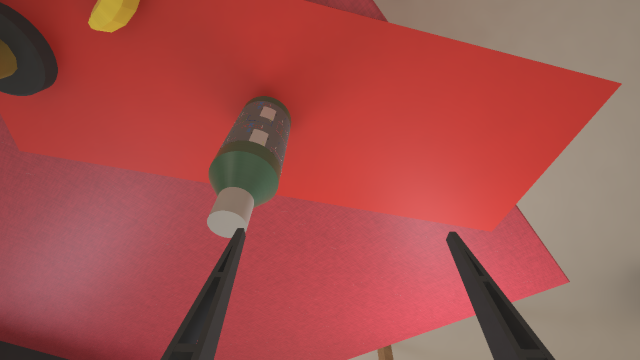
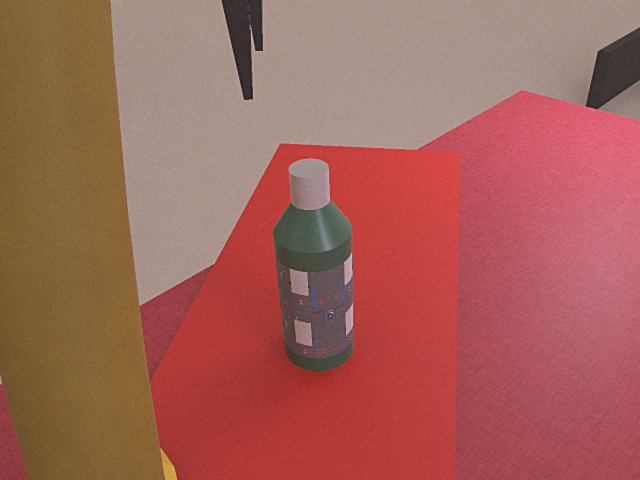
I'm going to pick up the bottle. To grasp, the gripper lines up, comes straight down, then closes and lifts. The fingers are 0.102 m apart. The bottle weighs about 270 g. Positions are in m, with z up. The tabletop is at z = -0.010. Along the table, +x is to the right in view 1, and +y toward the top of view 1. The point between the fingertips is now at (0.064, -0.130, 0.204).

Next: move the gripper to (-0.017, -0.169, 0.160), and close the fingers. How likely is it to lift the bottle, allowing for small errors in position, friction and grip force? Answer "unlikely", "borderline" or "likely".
borderline

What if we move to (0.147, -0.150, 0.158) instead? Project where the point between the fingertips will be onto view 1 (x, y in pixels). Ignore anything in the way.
(463, 202)
